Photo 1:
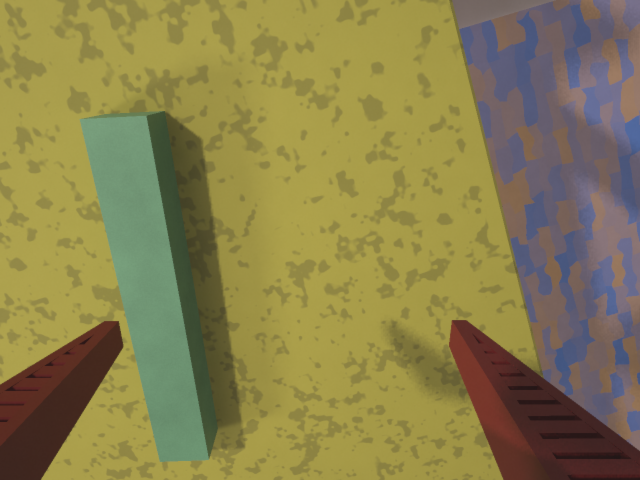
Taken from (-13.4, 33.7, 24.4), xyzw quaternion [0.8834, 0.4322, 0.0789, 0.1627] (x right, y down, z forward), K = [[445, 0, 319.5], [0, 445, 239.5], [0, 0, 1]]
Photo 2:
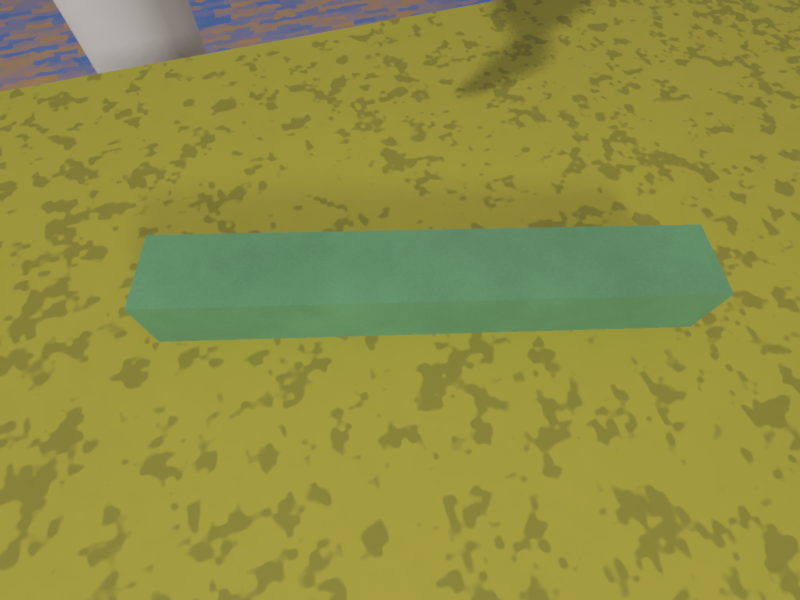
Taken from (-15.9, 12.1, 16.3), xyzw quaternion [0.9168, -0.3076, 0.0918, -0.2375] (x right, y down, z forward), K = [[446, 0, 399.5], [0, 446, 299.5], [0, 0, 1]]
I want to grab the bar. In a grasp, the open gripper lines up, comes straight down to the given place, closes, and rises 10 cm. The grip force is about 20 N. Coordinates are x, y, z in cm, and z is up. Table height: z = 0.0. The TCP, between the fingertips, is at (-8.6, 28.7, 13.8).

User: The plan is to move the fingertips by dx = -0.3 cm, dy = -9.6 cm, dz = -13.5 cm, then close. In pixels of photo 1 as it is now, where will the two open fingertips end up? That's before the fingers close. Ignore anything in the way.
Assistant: (101, 291) and (252, 291)

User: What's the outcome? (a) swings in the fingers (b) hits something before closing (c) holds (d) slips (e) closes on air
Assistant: c

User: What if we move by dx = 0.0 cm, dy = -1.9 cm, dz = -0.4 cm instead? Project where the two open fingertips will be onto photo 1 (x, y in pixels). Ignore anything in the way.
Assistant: (83, 360) and (393, 359)

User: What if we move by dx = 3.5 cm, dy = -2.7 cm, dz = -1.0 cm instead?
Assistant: (155, 430) and (428, 429)

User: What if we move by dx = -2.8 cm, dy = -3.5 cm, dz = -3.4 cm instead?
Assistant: (36, 278) and (297, 277)
